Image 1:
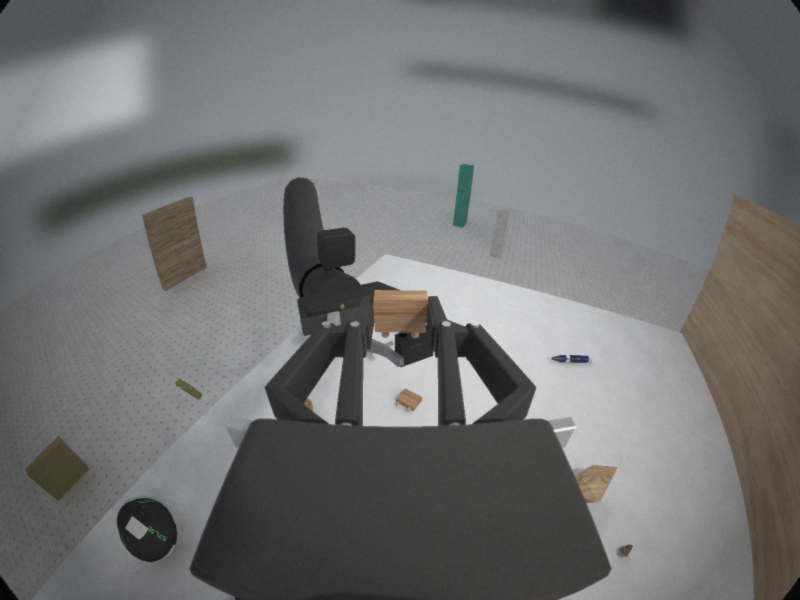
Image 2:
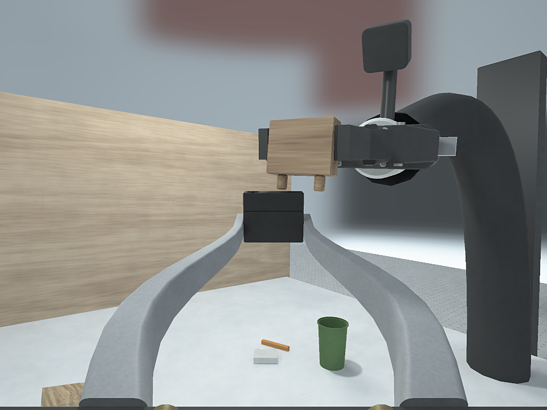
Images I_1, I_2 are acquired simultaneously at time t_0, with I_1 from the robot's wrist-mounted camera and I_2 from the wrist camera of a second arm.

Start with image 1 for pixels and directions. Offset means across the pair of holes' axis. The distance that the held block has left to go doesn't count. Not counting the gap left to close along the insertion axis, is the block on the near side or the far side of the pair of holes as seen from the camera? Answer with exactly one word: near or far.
near

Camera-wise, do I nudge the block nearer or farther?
farther

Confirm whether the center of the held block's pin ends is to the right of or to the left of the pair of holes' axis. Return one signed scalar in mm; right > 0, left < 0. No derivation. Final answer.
-10

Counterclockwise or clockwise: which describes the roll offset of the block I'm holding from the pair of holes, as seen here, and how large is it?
Clockwise, 30°.

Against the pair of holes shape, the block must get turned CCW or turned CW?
CCW

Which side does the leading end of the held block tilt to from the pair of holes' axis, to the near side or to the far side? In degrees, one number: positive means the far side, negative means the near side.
9

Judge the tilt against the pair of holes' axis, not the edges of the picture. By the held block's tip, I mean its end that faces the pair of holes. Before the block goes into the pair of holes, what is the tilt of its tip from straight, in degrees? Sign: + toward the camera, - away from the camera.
-9°
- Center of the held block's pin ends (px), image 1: (400, 336)
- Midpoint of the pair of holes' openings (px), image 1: (415, 331)
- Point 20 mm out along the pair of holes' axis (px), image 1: (415, 305)
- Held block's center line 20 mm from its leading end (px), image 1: (400, 312)
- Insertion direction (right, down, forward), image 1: [0.00, 0.91, 0.41]
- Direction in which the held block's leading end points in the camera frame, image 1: [-0.01, 0.83, 0.55]
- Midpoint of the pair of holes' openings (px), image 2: (273, 191)
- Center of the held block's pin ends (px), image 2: (299, 190)
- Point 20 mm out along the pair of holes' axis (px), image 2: (273, 149)
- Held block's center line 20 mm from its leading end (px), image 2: (302, 149)
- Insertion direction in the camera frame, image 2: [0.00, 0.99, 0.16]
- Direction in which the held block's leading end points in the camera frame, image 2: [-0.07, 1.00, 0.01]
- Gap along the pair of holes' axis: 1 mm
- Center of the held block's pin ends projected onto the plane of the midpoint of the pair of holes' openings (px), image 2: (299, 191)
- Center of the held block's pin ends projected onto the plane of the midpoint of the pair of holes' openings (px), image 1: (400, 336)
